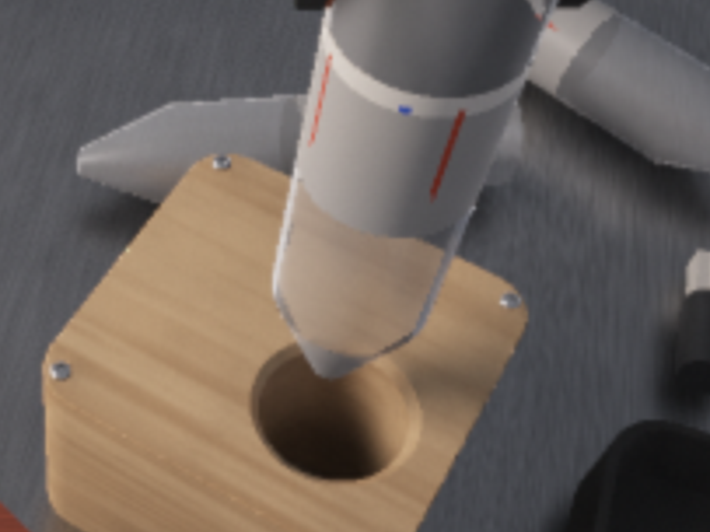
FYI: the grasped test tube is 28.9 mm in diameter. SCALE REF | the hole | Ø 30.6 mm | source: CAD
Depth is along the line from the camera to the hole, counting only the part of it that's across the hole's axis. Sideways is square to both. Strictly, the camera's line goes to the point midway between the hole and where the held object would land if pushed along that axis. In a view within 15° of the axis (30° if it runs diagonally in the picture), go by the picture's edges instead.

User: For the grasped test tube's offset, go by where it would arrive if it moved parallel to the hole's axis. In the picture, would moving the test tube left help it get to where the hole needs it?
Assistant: No
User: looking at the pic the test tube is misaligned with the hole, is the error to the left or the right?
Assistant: to the left
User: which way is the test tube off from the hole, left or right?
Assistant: left
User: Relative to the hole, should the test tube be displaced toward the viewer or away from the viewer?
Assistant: Toward the viewer
